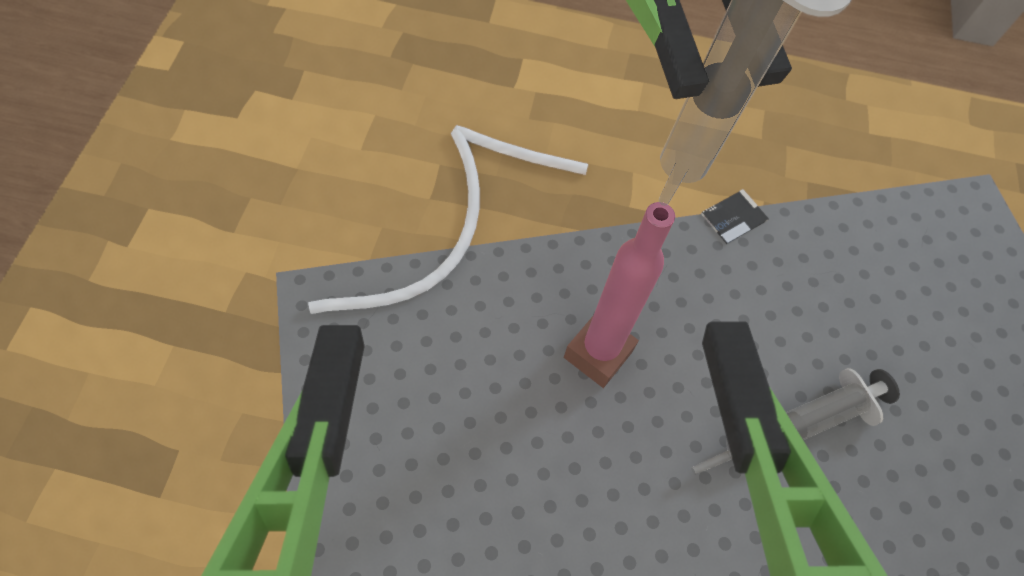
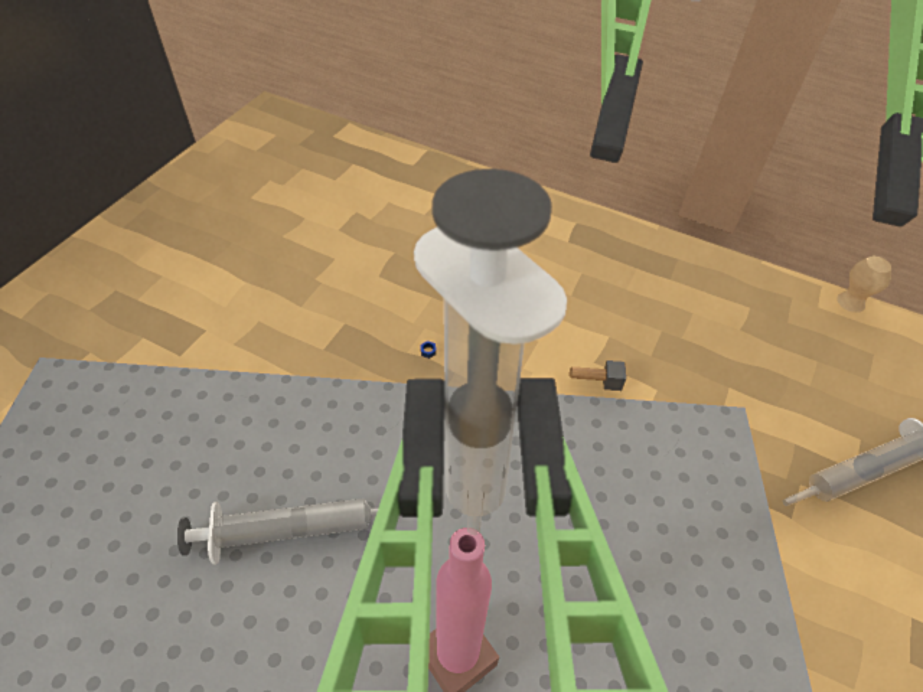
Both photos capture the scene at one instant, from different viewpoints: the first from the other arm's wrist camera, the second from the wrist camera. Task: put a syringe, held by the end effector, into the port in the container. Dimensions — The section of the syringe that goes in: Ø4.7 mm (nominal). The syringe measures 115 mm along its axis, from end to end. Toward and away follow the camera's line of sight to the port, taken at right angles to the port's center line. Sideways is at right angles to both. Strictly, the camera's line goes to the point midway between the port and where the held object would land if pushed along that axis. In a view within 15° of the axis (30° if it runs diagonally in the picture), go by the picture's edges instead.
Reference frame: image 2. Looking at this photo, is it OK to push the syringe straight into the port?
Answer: No. Tilt the syringe's top 2° toward the camera, pivoting on its leading end. Move the syringe 1.5 mm left and 0.6 mm toward the camera. Then slide it straight in.
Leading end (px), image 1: (663, 201)
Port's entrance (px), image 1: (660, 214)
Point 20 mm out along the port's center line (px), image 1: (675, 181)
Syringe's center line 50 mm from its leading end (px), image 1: (712, 108)
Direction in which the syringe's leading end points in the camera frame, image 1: [-0.08, 0.40, 0.91]
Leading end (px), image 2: (473, 529)
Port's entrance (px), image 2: (467, 543)
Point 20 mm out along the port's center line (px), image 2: (469, 516)
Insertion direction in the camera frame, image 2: [-0.03, 0.62, 0.79]
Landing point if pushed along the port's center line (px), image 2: (472, 542)
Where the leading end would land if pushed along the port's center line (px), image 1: (657, 216)
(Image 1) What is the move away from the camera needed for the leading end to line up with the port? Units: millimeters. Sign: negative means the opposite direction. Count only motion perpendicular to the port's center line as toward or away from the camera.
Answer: 1.4
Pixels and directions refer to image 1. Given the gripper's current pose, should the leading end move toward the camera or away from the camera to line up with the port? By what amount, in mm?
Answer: Away, 1.4 mm
